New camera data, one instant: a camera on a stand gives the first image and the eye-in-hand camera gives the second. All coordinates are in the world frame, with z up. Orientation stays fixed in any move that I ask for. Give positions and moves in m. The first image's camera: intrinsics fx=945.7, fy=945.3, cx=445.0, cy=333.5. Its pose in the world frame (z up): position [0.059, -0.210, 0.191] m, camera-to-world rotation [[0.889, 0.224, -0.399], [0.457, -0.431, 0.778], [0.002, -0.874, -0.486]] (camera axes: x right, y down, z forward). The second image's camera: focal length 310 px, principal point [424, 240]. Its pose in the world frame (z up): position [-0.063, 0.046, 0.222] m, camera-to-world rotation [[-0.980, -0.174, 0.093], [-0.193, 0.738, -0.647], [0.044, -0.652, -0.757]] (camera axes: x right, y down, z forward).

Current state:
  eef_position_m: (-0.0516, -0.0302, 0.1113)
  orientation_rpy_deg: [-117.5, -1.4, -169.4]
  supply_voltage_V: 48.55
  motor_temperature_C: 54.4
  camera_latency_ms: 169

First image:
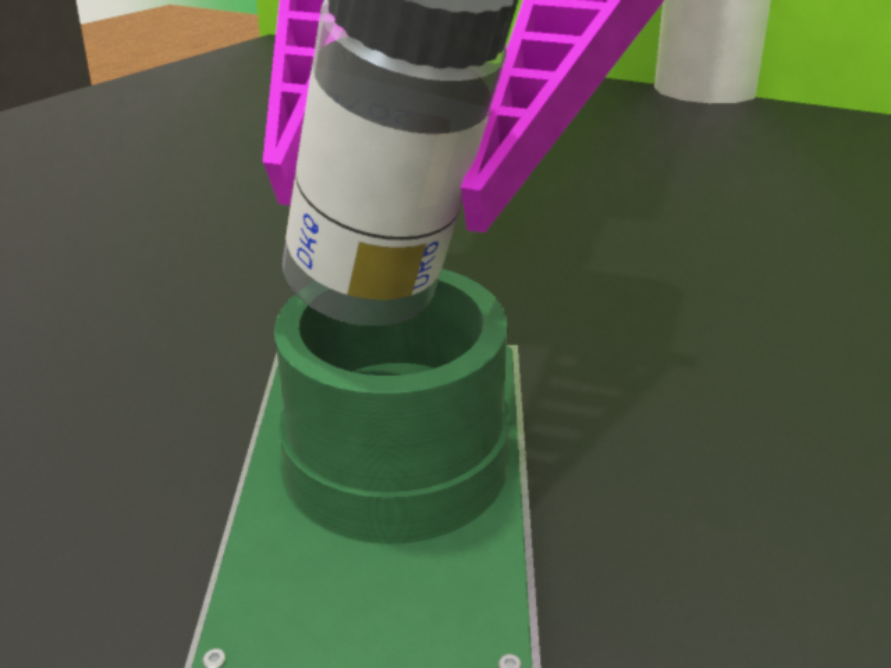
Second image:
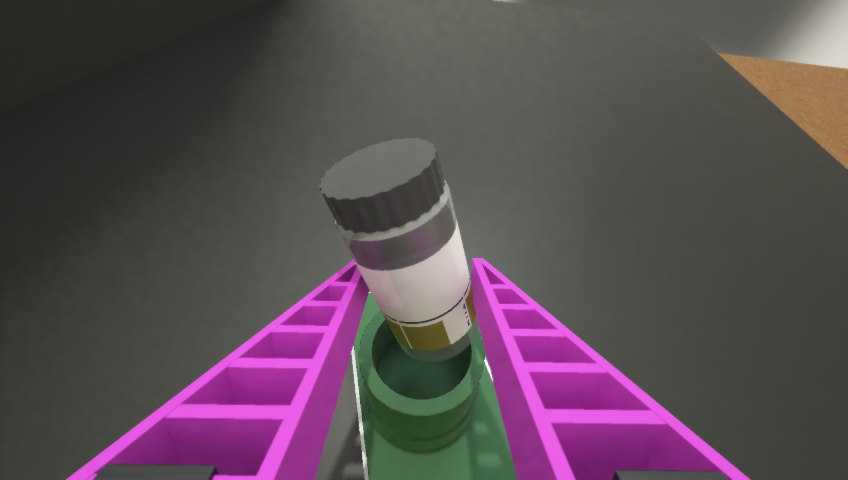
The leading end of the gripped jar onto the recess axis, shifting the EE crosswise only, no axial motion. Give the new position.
(-0.0452, -0.0251, 0.1115)
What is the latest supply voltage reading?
48.55 V
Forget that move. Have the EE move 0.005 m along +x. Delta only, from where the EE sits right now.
(0.0050, 0.0000, 0.0000)
